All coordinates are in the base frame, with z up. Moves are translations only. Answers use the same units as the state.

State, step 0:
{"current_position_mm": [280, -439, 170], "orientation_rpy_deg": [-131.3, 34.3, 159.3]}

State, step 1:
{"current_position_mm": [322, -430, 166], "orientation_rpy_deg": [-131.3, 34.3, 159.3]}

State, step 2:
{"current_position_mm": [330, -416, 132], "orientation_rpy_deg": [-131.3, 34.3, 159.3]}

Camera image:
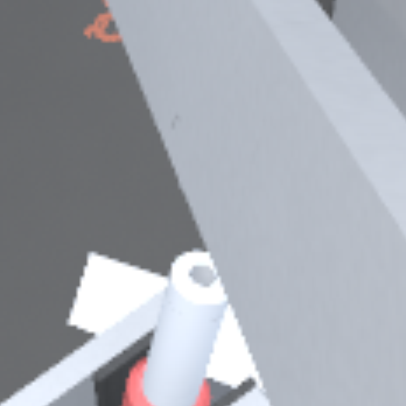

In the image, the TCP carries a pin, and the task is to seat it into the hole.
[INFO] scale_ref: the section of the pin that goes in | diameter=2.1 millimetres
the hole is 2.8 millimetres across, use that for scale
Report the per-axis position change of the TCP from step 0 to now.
[50, 23, -38]
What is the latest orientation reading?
[-131.3, 34.3, 159.3]
